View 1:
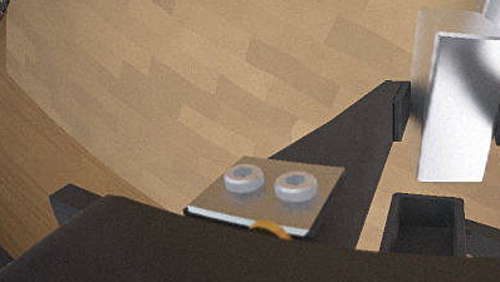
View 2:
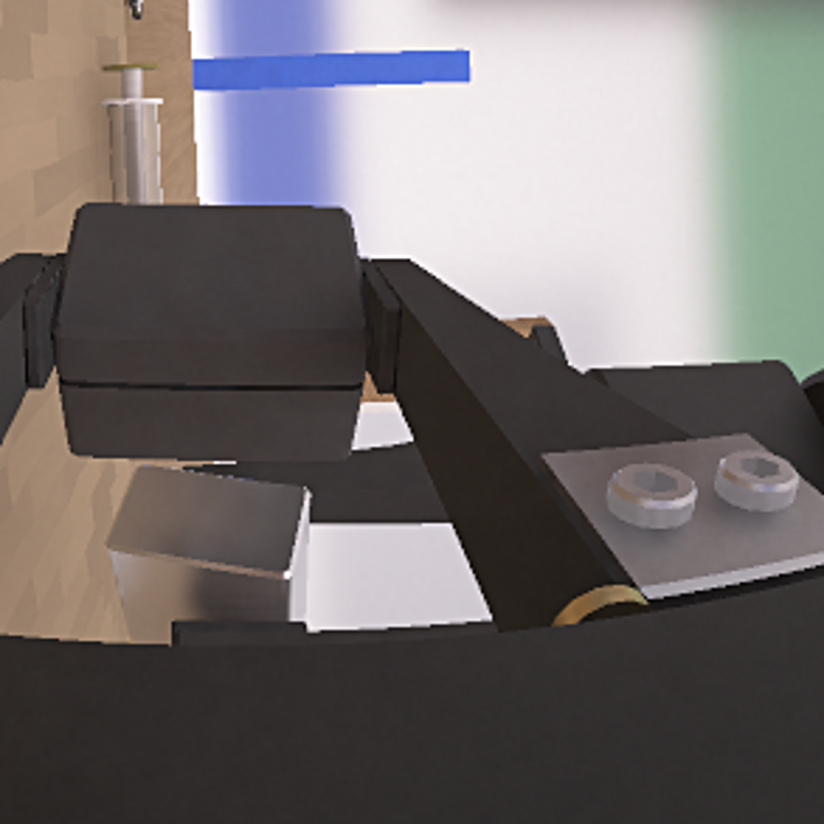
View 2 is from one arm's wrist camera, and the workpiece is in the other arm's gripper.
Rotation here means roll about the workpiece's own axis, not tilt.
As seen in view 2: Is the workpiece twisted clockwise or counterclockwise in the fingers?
Clockwise
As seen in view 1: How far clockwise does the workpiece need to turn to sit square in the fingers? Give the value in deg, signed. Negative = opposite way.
13.2
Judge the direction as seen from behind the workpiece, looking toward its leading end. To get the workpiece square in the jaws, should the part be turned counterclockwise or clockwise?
Clockwise
